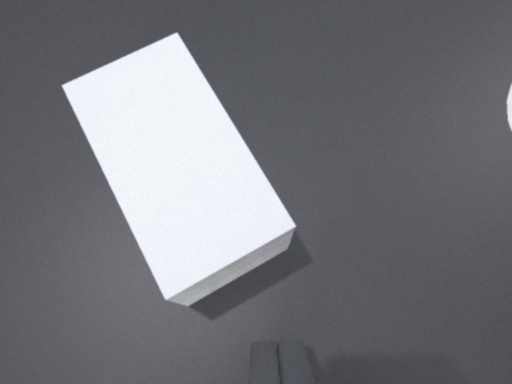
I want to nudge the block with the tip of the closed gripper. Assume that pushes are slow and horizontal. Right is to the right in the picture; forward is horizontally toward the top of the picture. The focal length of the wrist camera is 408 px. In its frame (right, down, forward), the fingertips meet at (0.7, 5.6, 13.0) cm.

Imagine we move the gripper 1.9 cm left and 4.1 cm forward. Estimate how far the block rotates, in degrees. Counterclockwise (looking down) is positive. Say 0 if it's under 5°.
0
